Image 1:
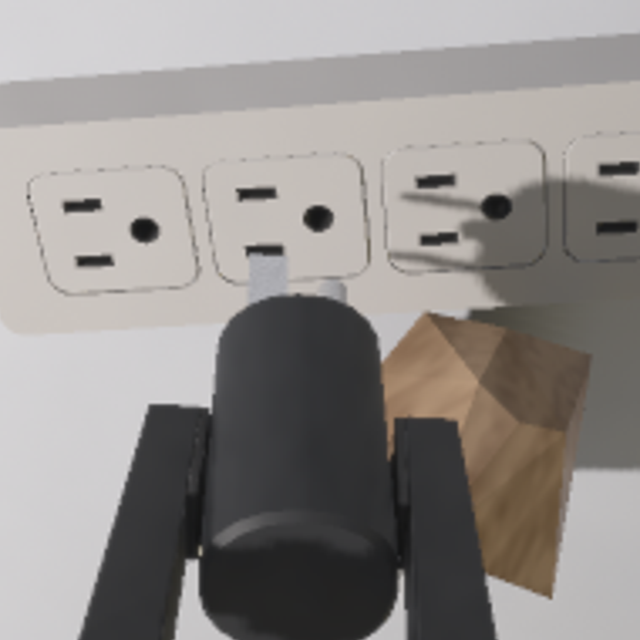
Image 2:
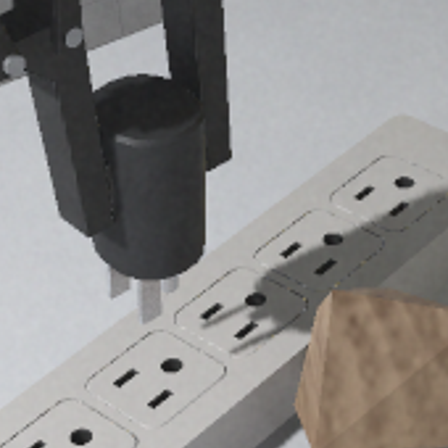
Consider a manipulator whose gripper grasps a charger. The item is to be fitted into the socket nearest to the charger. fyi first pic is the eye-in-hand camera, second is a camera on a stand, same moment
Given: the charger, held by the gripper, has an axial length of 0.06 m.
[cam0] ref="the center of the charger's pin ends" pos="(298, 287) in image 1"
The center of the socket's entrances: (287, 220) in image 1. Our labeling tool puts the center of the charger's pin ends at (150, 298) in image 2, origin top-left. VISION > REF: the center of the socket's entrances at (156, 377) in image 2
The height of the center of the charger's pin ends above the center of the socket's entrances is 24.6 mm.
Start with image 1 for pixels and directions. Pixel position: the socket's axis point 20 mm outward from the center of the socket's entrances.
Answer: (282, 281)

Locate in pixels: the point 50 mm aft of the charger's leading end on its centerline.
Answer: (298, 526)

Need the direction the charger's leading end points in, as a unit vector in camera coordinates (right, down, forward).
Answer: [-0.01, -0.53, 0.85]

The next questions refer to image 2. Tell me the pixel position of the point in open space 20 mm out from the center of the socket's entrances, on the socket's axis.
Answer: (148, 321)

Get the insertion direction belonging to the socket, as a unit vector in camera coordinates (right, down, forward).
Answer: [0.06, 0.78, 0.63]

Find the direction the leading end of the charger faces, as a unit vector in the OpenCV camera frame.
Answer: [-0.01, 0.76, 0.65]

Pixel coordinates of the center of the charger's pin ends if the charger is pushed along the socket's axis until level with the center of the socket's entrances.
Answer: (159, 368)

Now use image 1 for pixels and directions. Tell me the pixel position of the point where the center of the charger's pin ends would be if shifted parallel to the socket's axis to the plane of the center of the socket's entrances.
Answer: (303, 211)

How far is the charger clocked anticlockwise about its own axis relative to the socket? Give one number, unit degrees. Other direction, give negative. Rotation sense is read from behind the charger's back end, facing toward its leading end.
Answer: -8

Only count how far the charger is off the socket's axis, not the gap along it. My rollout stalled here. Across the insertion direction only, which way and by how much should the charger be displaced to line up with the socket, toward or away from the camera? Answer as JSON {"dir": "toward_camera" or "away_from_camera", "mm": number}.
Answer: {"dir": "away_from_camera", "mm": 2}

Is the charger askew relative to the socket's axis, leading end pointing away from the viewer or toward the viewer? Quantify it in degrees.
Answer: toward, 4°

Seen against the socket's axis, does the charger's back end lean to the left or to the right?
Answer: right

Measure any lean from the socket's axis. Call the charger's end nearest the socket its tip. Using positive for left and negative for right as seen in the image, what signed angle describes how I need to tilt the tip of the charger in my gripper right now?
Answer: -3°

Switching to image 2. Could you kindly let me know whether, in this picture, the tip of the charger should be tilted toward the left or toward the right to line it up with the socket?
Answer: The tip should be tilted toward the right.

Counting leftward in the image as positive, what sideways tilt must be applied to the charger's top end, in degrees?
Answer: 4°
